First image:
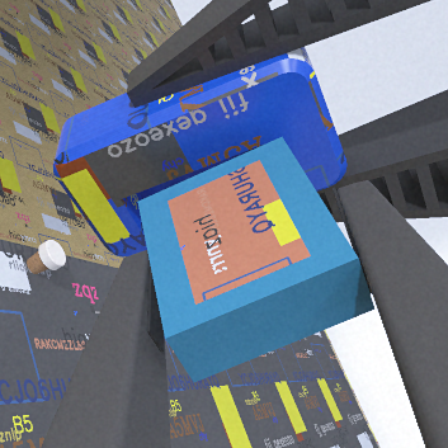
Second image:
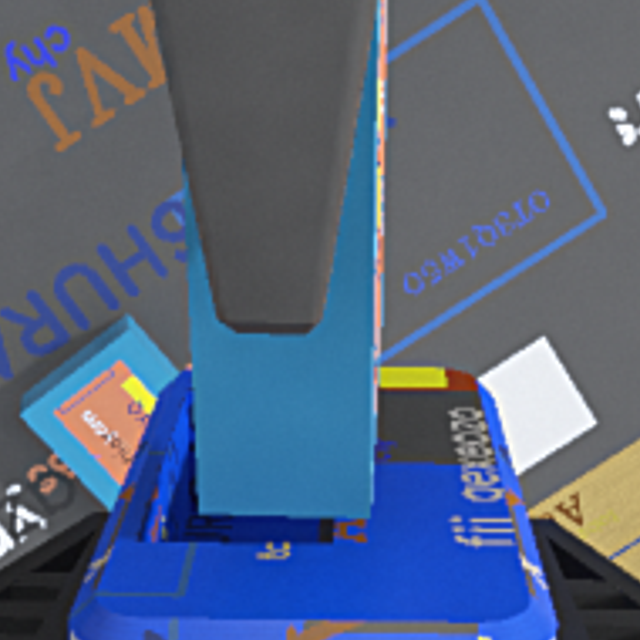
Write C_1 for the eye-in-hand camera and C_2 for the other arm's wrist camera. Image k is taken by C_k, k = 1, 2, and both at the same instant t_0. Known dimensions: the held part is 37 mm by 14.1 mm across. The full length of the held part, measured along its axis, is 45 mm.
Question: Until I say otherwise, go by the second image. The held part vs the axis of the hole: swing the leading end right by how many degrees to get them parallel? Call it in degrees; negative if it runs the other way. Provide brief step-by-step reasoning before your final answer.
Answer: Leading end at (300,408)
10 mm back along its center line: (300,310)
If it were straight, that would be at (301,304)
The difference has a component of 1.6 px left
At about 11.05 px/mm, that's 1.6 / 11.05 = 0.1 mm
Its rear end leans asin(0.1 / 10) = 1° that way, so its leading end points right
Answer: -1
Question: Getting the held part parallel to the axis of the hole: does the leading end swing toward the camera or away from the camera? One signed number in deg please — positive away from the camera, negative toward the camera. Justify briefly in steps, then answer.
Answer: Leading end at (300,408)
10 mm back along its center line: (300,310)
If it were straight, that would be at (301,304)
The difference has a component of 4.7 px toward the camera
At about 2.93 px/mm, that's 4.7 / 2.93 = 1.6 mm
Its rear end leans asin(1.6 / 10) = 9° that way, so its leading end points away from the camera
Answer: -9
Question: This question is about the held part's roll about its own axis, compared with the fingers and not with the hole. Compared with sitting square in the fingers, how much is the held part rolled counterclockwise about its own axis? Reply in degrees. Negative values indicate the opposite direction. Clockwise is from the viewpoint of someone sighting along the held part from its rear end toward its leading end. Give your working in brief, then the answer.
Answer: Across its leading end, its midline runs from (225,406) to (376,410)
Square in the fingers, that would run from (225,406) to (376,410)
So it's rolled about 0°
Answer: 0
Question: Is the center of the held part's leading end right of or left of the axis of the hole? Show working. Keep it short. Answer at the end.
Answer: Leading end at (300,408), hole at (250,458)
Gap along the axis ≈ 7.3 mm
Pushed straight in, it lands at (300,481)
Its miss has a component of 49.7 px right
Scale that way ≈ 10.38 px/mm
Offset = 49.7 / 10.38 = 4.8 mm
Answer: Right
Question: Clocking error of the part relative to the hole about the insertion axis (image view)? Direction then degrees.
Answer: CW 2 deg
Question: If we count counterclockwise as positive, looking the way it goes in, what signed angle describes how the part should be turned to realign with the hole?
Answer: 2°
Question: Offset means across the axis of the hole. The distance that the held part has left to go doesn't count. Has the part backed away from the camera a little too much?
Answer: No
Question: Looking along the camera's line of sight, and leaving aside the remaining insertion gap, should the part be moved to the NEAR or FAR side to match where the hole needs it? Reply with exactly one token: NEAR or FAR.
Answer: FAR
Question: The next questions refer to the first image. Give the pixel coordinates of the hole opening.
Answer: (204,196)
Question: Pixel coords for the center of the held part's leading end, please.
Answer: (219,191)
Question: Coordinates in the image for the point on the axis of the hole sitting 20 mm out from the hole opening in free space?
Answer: (208,248)
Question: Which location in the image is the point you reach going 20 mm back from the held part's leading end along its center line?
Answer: (239,241)
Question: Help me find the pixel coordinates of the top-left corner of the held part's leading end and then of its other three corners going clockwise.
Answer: (137,201), (282,136), (298,182), (161,242)
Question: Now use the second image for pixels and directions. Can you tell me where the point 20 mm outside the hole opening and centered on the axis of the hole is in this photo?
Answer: (249,260)
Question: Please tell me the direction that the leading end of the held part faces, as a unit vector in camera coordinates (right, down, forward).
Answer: [-0.01, 0.89, 0.45]
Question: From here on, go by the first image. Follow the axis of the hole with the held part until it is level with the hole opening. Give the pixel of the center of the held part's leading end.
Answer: (217,174)
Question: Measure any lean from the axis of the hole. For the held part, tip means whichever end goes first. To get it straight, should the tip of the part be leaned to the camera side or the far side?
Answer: Lean it 3° to the camera side.
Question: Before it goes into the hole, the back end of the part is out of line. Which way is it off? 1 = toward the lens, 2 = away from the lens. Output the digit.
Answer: 1
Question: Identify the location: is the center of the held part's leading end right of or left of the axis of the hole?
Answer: Right
